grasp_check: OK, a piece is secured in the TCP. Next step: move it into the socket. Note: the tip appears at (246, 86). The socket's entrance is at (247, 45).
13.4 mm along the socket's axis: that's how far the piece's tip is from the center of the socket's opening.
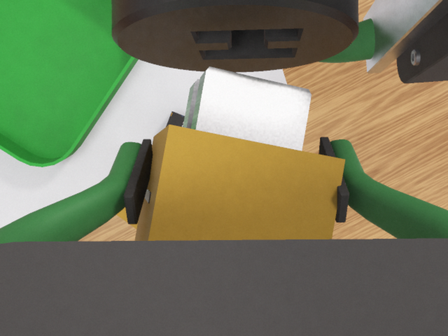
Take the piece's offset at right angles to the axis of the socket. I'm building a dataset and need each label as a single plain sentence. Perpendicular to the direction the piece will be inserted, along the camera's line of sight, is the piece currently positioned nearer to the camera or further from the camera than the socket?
It is positioned nearer to the camera.
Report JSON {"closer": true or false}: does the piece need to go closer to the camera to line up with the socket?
{"closer": false}
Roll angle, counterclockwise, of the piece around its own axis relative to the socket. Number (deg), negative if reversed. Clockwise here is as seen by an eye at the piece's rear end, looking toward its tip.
-16
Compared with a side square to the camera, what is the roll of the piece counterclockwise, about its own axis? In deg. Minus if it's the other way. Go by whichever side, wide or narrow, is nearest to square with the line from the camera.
-13
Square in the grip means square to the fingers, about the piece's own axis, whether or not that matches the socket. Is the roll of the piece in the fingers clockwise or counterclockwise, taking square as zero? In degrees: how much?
clockwise, 14 degrees
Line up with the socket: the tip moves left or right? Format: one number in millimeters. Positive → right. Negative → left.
0.4
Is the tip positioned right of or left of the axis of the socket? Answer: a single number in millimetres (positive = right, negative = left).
-0.4
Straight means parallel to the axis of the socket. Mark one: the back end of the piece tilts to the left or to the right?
left
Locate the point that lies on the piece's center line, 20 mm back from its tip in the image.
(233, 159)
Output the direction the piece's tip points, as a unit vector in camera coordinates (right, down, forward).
[0.17, -0.98, 0.03]
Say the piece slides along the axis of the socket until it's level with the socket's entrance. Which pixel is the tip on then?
(246, 37)
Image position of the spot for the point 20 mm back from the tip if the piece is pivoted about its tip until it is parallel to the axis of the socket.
(247, 160)
